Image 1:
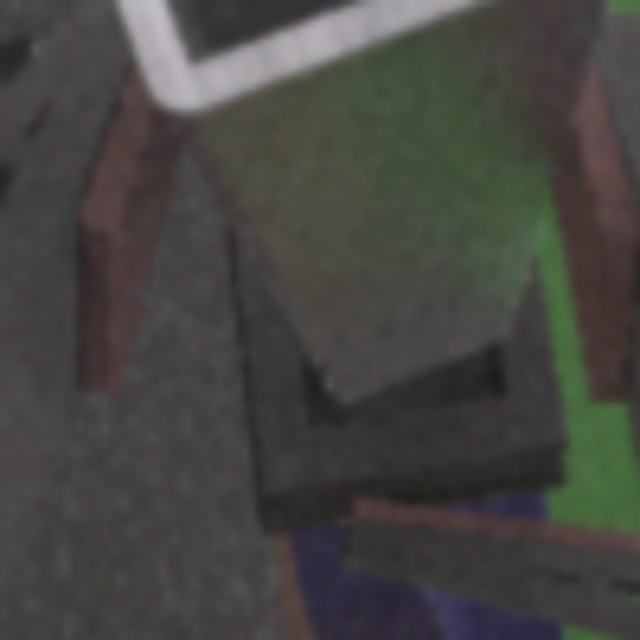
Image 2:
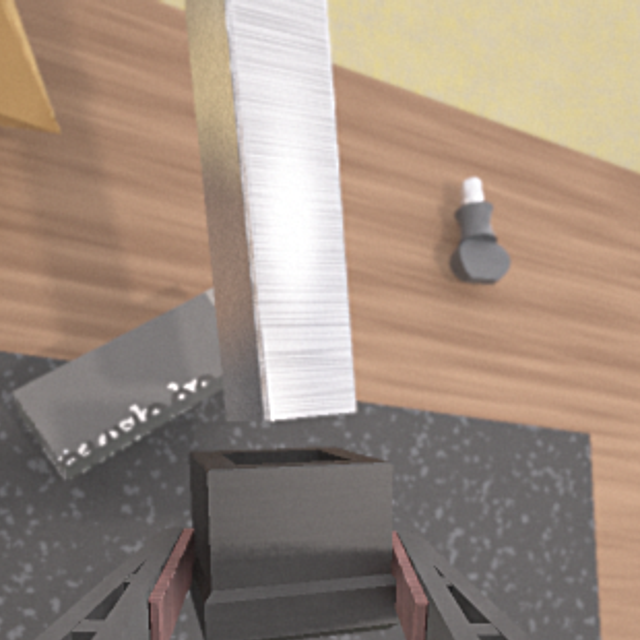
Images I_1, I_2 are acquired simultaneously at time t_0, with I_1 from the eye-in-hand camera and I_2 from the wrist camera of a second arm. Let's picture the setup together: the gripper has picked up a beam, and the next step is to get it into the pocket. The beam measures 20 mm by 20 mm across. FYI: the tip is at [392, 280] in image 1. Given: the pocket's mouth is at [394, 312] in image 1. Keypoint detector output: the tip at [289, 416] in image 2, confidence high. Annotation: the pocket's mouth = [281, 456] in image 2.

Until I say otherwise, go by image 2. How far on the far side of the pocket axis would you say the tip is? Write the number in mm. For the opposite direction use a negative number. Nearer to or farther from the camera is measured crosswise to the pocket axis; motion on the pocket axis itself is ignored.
0.5
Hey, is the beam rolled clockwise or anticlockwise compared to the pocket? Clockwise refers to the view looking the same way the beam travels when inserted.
Anticlockwise
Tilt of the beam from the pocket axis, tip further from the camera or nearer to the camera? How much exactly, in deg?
Nearer, 1°
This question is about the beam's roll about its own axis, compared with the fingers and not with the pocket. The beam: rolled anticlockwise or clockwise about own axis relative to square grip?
Anticlockwise
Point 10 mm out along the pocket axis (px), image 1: [395, 293]
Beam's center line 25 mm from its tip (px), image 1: [386, 244]
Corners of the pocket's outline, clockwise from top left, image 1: [284, 229], [476, 201], [509, 397], [308, 429]
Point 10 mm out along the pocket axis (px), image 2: [280, 406]
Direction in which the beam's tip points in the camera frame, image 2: [0.08, 0.99, 0.14]
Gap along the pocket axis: 7.9 mm
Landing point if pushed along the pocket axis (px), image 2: [290, 456]
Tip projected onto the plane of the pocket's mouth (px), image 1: [391, 295]
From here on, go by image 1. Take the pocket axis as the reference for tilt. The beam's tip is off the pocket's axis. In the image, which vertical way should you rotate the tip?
Down
